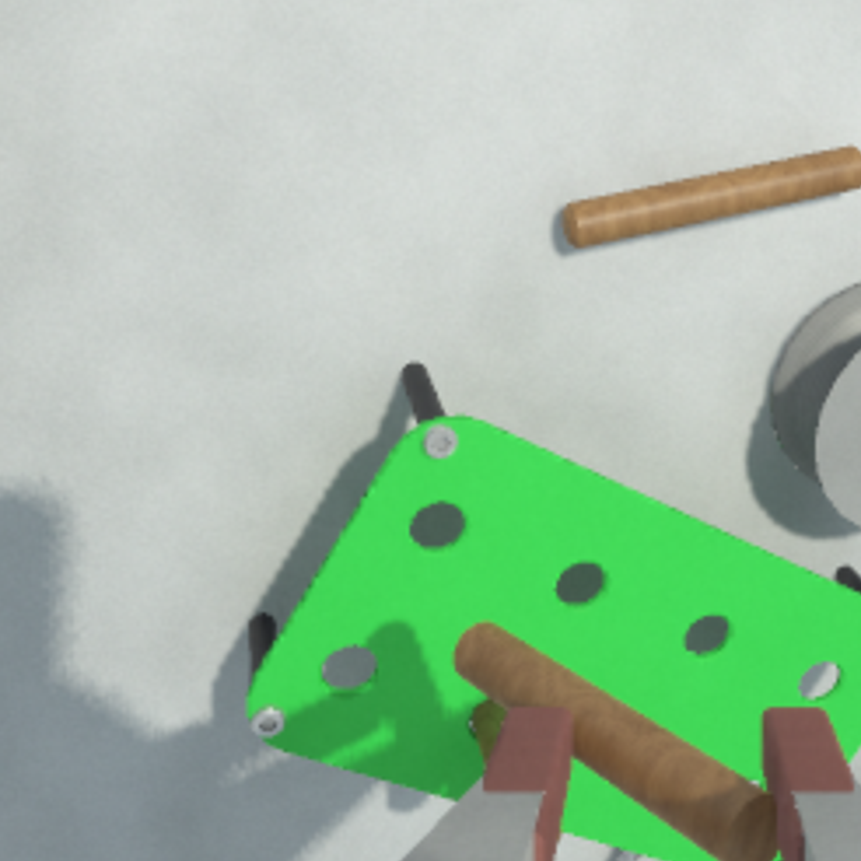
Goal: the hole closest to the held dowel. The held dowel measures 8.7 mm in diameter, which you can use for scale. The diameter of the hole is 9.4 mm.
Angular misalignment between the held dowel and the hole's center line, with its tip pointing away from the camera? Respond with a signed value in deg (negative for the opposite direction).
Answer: 5
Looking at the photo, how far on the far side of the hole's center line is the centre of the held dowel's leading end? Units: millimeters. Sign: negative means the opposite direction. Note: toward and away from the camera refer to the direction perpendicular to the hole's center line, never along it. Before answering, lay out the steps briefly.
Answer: Tip at [475, 648], hole at [438, 529]
Gap along the axis ≈ 35.5 mm
Pushed straight in, it lands at [435, 526]
Its miss has a component of 3.9 px toward the camera
Scale that way ≈ 5.12 px/mm
Offset = 3.9 / 5.12 = 0.8 mm
Final answer: -0.8
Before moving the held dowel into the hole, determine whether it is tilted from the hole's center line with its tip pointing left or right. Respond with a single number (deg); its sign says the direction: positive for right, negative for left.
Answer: -21
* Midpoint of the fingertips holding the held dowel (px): [666, 740]
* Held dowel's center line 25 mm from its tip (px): [575, 714]
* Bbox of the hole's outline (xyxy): [410, 504, 466, 554]
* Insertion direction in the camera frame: [-0.33, -0.33, 0.89]
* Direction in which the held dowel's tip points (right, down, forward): [-0.62, -0.12, 0.77]
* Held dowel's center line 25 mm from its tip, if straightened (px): [514, 765]
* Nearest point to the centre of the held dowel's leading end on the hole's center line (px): [479, 651]
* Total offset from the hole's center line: 0.8 mm
